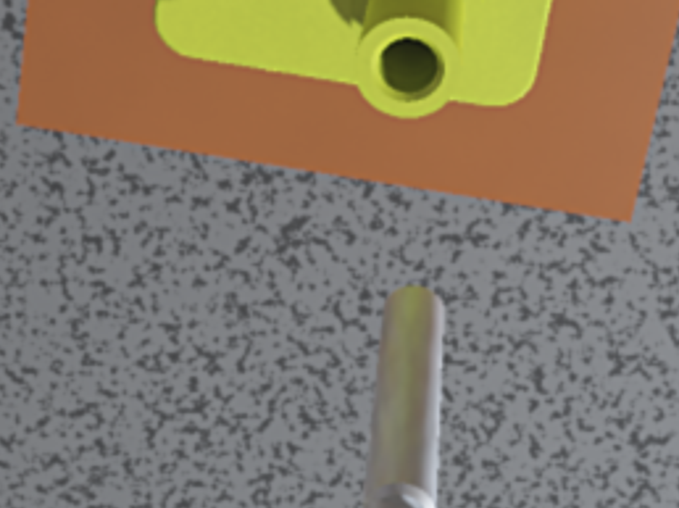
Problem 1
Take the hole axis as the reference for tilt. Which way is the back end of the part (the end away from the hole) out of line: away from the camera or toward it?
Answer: Away from the camera
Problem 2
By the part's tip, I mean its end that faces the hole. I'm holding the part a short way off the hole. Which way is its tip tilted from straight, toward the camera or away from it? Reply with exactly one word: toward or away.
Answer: toward
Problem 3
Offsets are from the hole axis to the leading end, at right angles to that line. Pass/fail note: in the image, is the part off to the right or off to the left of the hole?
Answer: Off to the right
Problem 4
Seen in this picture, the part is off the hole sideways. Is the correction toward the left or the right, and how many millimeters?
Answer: Toward the left, 3.3 mm
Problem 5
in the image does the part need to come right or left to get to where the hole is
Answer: left
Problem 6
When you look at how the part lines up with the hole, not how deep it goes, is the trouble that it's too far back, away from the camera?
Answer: Yes
